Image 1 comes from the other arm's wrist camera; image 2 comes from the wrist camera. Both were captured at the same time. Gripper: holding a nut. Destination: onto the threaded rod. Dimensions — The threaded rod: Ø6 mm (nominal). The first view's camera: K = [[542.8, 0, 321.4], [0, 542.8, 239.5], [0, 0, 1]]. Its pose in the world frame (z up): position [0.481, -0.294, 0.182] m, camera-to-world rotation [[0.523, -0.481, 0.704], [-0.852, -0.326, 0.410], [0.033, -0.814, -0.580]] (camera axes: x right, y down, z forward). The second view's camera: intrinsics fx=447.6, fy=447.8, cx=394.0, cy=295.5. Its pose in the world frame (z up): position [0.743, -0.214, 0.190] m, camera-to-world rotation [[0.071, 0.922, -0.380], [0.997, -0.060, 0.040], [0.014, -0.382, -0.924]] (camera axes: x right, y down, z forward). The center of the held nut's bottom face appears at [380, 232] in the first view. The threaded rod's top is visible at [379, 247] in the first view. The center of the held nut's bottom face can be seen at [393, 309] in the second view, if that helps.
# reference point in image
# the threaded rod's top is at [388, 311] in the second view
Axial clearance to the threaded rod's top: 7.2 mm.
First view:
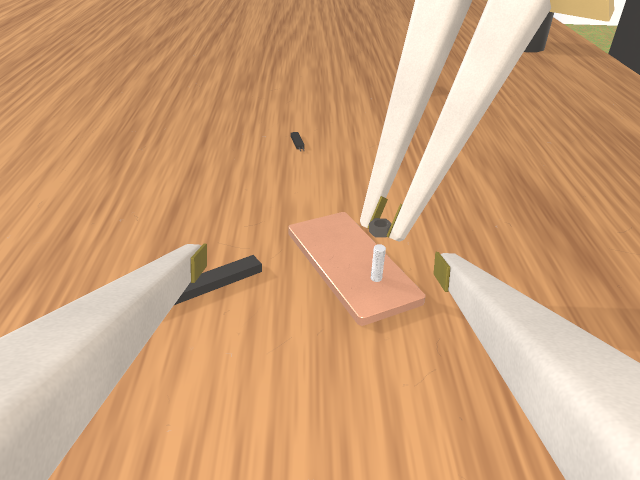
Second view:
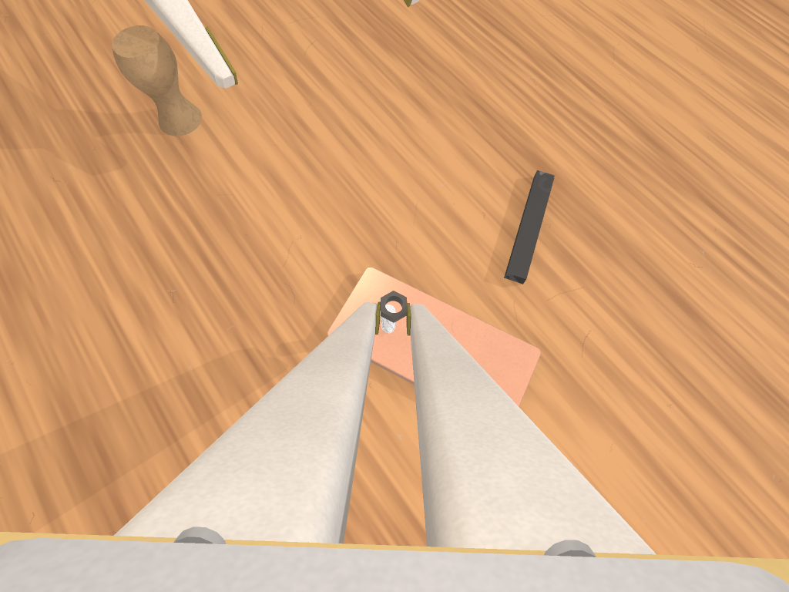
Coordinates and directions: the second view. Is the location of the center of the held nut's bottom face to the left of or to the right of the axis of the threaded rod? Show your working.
Lower end at [393, 309], threaded rod at [388, 311]
Gap along the axis ≈ 7.2 mm
Pushed straight on, it lands at [393, 315]
Its miss has a component of 4.8 px right
Scale that way ≈ 2.55 px/mm
Offset = 4.8 / 2.55 = 1.9 mm
=> Right

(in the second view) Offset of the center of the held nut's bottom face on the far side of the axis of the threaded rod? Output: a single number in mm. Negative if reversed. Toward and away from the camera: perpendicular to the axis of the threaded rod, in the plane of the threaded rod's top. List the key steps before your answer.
The second view: lower end at [393, 309], threaded rod at [388, 311]
The first view: lower end at [380, 232], threaded rod at [379, 247]
Let g be the gap along the axis, d the offset away from the second view's camera, and s the offset to the right in the second view
s ≈ 1.9 mm
In the second view it looks 0.7 mm out along the axis: 0.35 g + 0.94 d - 0.01 s = 0.7
In the first view it looks 7.4 mm out along the axis: 0.81 g - 0.52 d + 0.27 s = 7.4
Solving: g = 7.3 mm, d = -1.9 mm
=> -1.9
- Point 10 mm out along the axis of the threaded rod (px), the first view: [381, 230]
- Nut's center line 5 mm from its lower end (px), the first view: [380, 223]
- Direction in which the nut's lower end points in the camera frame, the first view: [0.01, 0.83, 0.55]
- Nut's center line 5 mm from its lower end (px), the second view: [394, 304]
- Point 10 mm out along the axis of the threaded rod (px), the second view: [388, 301]
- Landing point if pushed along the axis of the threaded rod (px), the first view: [378, 244]

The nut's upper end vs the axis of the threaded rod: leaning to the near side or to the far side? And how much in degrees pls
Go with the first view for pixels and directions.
Far side, 2 deg
